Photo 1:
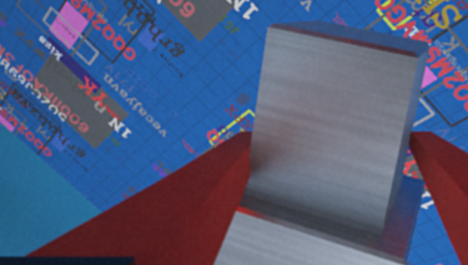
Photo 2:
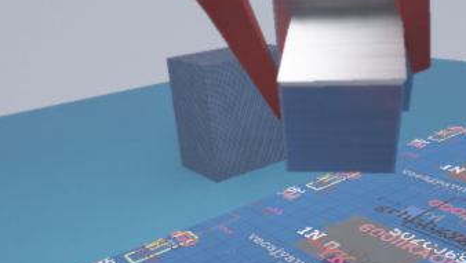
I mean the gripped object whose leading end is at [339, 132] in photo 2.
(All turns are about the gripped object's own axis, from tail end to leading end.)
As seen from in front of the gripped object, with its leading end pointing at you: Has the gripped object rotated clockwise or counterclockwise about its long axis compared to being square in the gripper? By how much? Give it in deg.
Clockwise, 16 deg

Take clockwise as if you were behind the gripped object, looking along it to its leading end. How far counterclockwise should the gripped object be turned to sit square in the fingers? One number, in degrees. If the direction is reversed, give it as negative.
-16

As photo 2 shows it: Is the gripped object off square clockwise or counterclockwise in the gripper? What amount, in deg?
Clockwise, 16 deg

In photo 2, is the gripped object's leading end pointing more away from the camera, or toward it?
Toward

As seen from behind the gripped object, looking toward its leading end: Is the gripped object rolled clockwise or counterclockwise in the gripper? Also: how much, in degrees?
Counterclockwise, 16 deg
